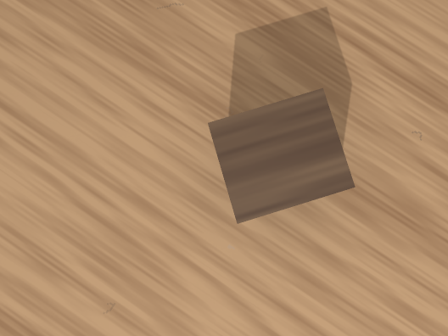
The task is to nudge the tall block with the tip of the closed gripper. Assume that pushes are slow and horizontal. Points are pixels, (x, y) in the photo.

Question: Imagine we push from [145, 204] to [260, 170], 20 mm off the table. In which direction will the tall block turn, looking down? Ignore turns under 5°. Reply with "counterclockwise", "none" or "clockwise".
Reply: none
